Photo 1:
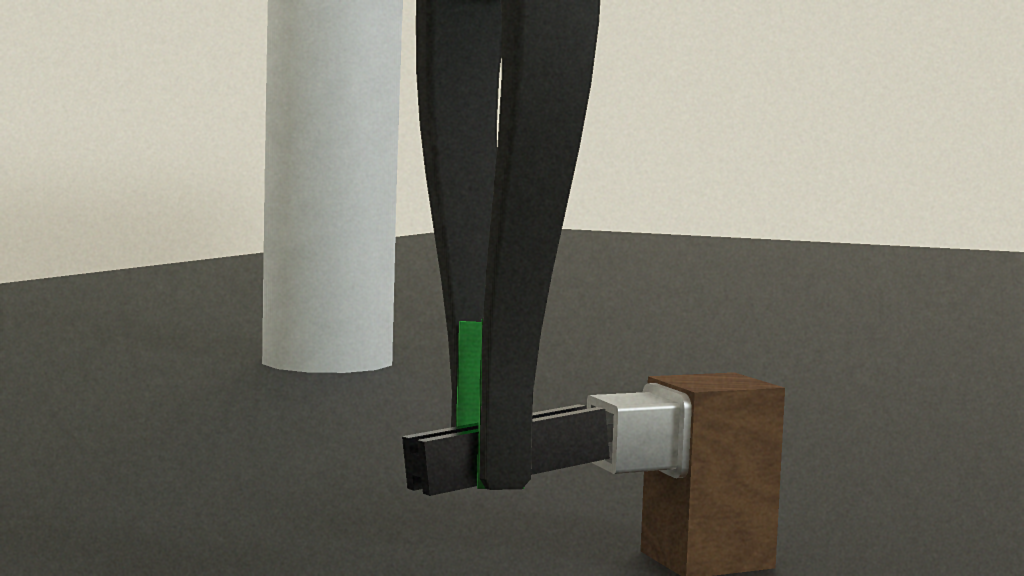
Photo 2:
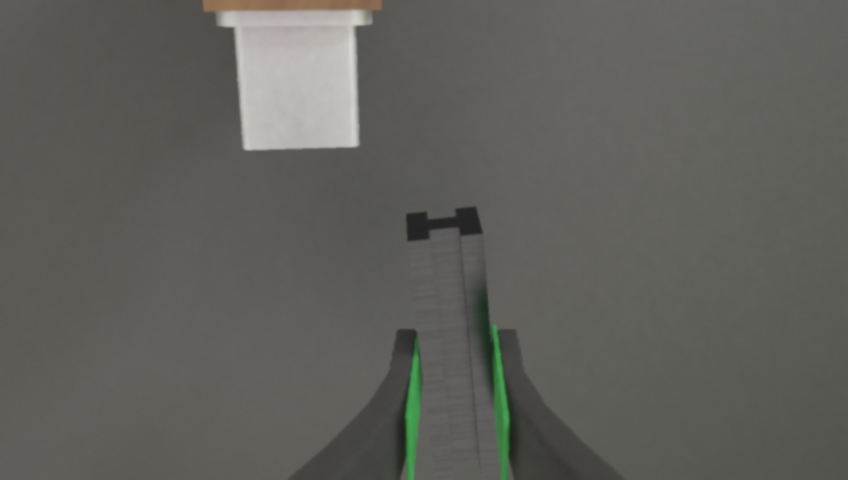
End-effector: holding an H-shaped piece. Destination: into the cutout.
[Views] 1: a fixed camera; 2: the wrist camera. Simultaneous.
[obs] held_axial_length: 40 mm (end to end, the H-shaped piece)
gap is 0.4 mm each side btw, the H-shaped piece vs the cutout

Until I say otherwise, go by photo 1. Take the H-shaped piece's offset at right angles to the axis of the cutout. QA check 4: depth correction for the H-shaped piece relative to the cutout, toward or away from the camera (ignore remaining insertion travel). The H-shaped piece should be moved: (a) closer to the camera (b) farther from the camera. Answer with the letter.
b
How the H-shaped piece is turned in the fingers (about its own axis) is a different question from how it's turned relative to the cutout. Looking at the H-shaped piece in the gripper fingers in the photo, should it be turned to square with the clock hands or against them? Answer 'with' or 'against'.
against
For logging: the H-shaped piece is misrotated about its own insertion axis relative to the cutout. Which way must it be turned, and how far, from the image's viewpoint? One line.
clockwise 6.0 degrees
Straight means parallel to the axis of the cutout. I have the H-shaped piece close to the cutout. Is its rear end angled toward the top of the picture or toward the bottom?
Bottom
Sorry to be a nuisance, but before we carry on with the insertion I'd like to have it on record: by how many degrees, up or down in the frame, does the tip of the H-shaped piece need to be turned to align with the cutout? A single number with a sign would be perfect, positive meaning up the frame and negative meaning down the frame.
-6.3°
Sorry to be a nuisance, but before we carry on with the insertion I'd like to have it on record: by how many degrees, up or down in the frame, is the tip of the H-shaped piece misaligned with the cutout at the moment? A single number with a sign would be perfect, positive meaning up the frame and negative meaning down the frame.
+6.3°
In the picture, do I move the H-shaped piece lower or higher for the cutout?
Move it lower in the picture.
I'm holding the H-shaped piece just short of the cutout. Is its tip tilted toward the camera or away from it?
Away from the camera.
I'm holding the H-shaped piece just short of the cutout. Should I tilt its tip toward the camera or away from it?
Toward the camera.
